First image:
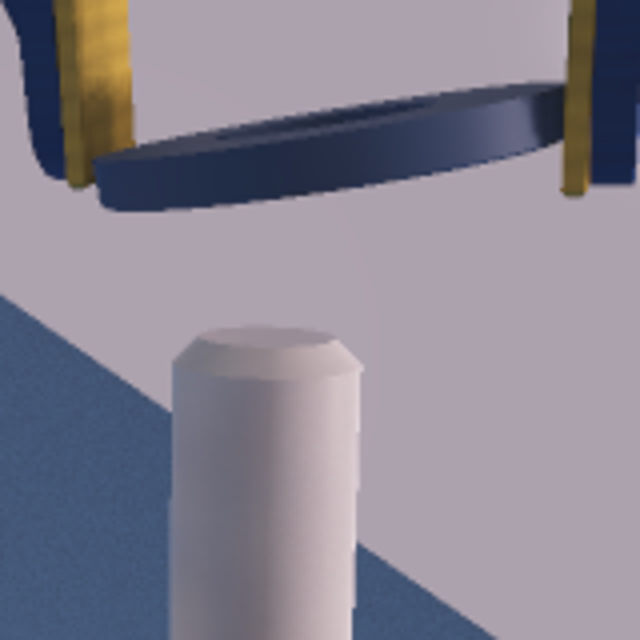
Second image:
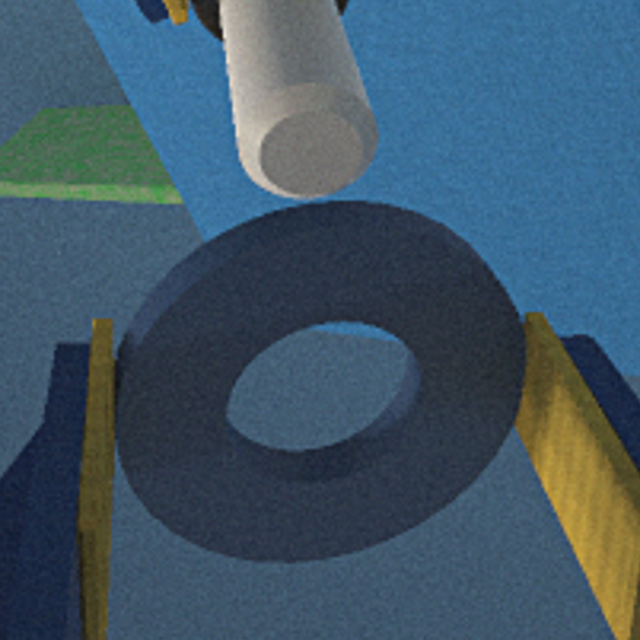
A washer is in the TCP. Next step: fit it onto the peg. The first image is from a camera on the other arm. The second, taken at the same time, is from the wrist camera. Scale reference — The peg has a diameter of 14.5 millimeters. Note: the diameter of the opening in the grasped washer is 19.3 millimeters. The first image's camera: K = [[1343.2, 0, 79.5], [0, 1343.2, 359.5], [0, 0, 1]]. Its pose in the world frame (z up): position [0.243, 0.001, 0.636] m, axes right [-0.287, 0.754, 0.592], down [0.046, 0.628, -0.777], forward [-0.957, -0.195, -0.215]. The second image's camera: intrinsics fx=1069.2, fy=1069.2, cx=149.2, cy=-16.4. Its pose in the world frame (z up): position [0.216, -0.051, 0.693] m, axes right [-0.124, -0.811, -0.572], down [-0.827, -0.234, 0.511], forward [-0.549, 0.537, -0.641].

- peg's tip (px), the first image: (266, 336)
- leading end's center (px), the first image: (328, 169)
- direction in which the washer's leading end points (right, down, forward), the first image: [0.17, 0.97, 0.19]
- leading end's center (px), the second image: (313, 374)
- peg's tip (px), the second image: (310, 154)
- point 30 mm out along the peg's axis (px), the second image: (364, 386)
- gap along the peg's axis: 12.3 mm
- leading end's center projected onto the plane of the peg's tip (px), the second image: (297, 286)
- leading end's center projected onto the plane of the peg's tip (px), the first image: (324, 308)

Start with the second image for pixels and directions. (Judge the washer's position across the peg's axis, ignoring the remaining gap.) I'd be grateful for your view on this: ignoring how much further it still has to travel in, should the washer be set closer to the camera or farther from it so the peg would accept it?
closer

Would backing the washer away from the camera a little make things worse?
Yes

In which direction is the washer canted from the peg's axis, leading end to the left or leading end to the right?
left

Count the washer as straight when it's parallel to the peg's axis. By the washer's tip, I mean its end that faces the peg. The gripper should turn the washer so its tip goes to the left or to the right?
So the tip goes to the right.

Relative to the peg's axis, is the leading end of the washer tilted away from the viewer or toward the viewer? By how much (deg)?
3° away

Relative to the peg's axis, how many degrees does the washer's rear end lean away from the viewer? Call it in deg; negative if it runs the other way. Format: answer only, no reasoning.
-3

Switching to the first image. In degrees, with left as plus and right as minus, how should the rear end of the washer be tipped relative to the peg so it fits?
-9°

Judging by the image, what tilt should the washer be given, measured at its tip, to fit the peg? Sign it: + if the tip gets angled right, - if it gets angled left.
-9°
